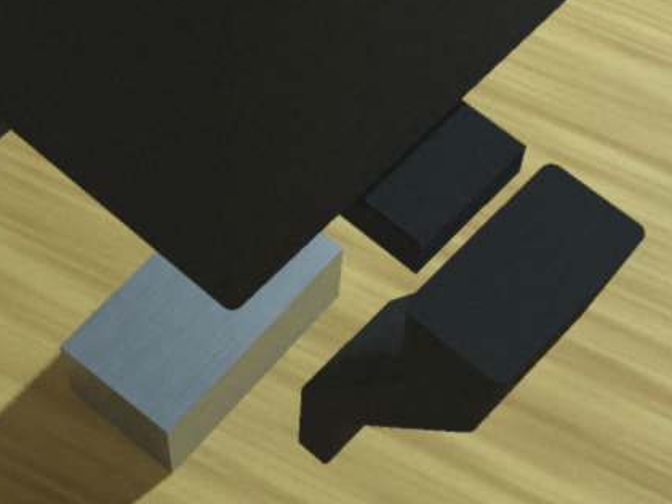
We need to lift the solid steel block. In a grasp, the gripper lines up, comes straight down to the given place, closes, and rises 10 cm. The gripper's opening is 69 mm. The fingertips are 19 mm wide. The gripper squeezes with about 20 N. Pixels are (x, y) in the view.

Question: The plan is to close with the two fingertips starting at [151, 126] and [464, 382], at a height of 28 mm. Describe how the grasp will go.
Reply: The fingers miss it, and close on air.
